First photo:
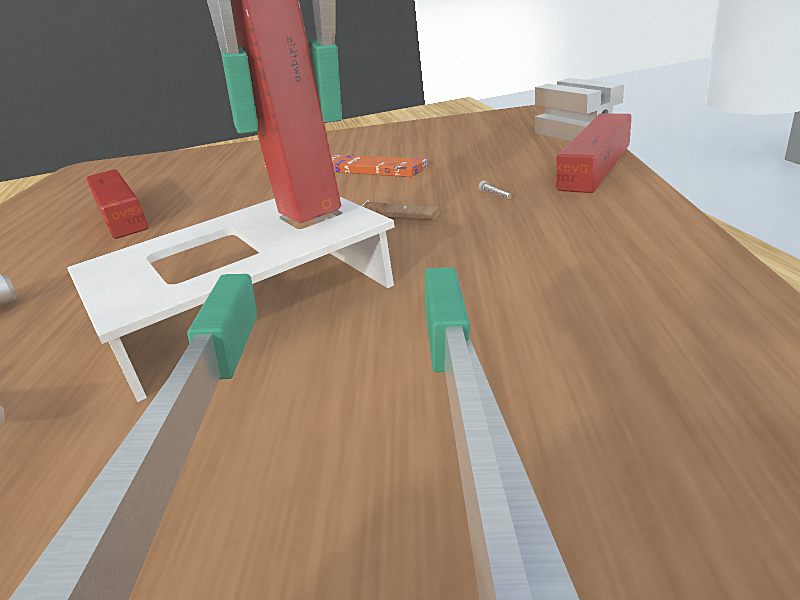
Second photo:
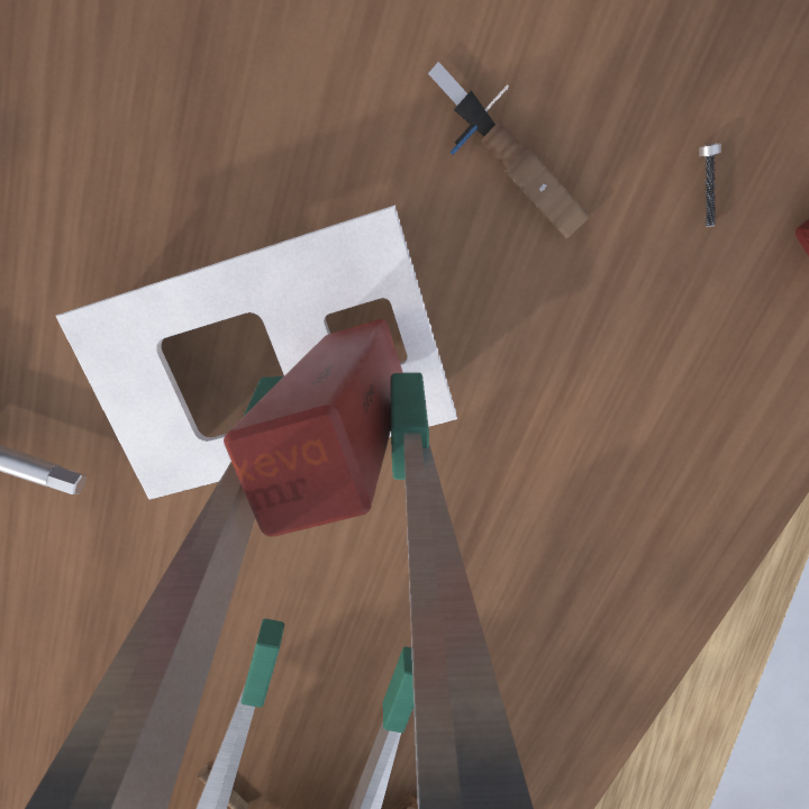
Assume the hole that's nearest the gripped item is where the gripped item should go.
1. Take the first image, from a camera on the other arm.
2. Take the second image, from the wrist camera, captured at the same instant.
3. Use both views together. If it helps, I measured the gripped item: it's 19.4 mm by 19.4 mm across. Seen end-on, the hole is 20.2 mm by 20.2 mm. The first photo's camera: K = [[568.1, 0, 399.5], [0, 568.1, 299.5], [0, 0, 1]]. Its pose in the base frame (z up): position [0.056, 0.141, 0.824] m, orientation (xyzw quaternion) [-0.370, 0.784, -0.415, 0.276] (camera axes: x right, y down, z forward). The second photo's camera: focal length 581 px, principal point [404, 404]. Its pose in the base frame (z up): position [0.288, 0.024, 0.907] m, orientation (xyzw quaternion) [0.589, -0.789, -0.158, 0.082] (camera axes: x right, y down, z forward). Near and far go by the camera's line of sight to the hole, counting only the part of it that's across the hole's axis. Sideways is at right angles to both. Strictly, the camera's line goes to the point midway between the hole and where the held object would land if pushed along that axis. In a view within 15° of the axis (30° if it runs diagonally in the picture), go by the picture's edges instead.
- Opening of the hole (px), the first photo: [310, 215]
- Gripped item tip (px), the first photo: [310, 211]
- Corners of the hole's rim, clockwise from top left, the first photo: [276, 217], [320, 201], [344, 213], [299, 230]
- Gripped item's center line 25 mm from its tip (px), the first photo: [295, 147]
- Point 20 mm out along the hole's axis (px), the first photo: [299, 166]
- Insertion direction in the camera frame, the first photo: [0.13, 0.86, 0.50]
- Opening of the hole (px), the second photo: [365, 339]
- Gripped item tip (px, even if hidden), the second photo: [364, 358]
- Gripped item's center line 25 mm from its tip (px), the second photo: [350, 382]
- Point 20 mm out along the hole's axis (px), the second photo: [356, 358]
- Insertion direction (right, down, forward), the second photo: [0.06, -0.35, 0.94]
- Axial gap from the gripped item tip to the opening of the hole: 3.1 mm
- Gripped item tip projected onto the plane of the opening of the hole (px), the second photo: [365, 355]
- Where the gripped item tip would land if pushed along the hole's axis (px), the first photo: [312, 219]

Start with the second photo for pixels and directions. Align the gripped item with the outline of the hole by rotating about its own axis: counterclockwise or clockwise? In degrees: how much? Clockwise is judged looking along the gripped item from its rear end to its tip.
0°

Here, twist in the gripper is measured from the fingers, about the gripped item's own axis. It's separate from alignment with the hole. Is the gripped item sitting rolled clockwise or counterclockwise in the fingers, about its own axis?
Counterclockwise

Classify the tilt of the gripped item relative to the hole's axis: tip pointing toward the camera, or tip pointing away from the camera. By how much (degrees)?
2° away

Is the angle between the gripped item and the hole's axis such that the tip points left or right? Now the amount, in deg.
2° right

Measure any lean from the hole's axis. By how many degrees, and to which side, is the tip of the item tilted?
2° to the right

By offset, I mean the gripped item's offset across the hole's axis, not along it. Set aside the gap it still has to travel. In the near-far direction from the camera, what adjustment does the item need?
Move it nearer the camera.

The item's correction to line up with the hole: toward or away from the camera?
Toward

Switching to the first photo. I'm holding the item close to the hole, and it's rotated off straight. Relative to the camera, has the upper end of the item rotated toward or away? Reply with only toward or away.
away

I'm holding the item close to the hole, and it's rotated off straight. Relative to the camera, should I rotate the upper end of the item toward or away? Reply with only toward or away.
toward

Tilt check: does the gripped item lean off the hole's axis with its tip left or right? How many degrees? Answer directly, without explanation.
1° right

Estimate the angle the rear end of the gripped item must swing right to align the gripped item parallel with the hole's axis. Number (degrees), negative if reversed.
1
